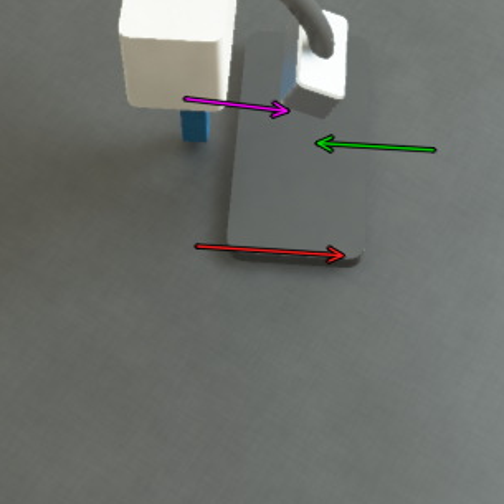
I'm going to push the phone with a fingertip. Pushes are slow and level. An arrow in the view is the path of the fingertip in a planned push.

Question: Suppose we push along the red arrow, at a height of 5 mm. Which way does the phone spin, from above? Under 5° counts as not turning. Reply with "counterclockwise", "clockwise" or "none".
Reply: counterclockwise
